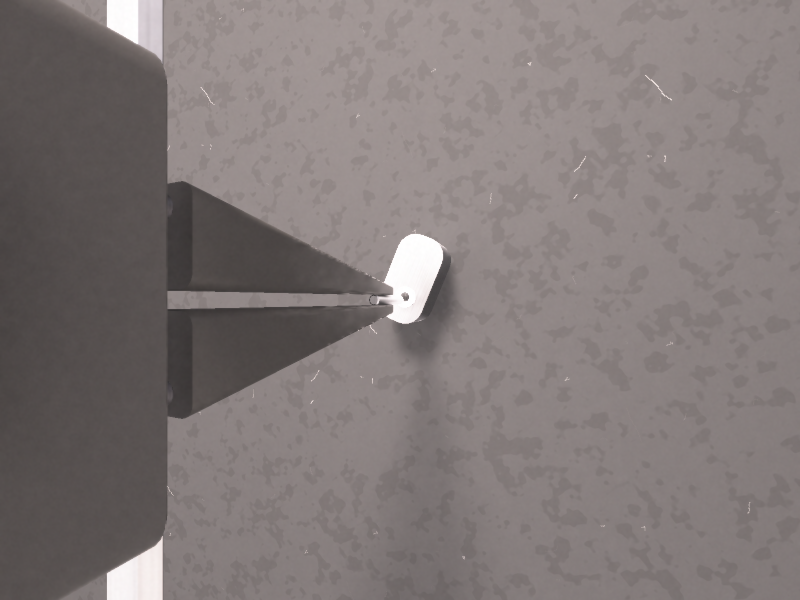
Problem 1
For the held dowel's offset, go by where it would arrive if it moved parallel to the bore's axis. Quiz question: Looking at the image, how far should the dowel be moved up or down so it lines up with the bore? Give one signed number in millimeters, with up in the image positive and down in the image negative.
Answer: +2 mm
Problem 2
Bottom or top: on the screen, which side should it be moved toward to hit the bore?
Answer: top
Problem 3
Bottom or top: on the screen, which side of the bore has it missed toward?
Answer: bottom
